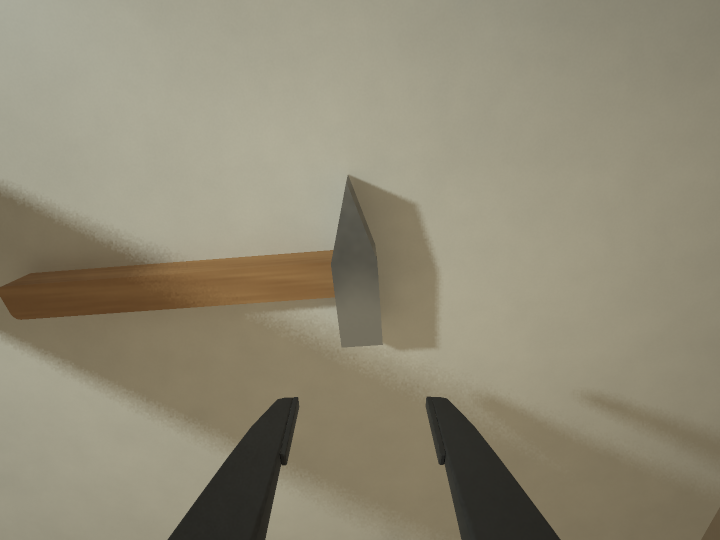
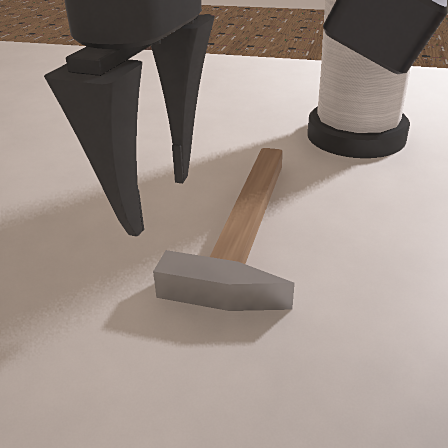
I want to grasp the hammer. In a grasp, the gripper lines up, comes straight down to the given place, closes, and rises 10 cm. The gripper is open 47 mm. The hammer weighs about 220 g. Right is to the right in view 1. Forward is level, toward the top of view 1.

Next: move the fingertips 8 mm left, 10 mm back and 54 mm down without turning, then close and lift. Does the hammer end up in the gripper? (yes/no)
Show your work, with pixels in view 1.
Open fingertips: (301, 337) and (390, 336)
Their height above the table: 5 mm
Way in: clear.
Between the pads: nothing. They close 2 mm to the side of it.
Answer: no

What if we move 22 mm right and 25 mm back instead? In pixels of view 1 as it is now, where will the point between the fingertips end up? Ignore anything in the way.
(417, 448)

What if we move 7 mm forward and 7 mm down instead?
(362, 373)

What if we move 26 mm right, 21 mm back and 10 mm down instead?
(423, 419)
